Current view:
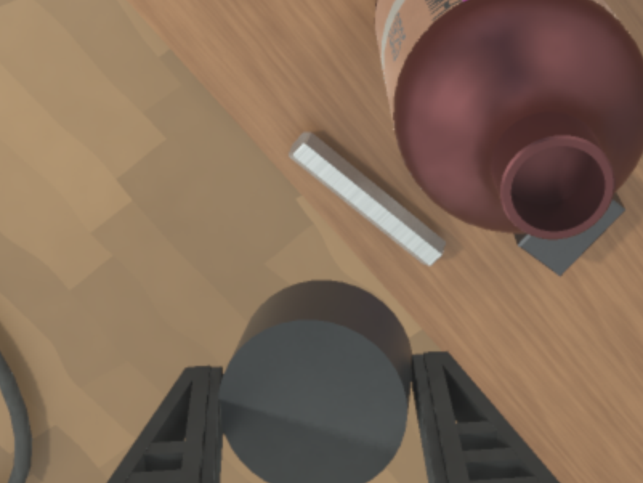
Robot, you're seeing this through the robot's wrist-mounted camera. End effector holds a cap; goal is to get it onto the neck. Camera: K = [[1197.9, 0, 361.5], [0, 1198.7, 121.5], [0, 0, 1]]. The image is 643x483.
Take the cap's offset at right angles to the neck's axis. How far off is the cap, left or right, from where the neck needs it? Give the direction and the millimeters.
44 mm left

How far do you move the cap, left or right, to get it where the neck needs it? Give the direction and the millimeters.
44 mm right

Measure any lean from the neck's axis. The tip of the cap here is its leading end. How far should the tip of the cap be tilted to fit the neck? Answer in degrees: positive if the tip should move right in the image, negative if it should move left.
-6°

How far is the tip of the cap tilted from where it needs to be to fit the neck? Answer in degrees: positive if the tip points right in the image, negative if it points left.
+6°

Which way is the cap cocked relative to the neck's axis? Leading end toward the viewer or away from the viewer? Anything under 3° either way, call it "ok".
Away

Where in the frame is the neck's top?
(558, 189)

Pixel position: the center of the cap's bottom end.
(326, 361)

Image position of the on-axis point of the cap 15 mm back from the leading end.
(313, 406)

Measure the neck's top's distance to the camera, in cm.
21.9 cm

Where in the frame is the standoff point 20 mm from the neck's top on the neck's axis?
(582, 242)

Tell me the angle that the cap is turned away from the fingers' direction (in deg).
14°

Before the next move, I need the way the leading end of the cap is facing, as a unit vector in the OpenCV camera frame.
[0.09, -0.22, 0.97]

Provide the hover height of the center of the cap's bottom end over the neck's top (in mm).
39 mm

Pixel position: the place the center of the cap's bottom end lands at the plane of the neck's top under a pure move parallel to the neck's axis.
(321, 237)
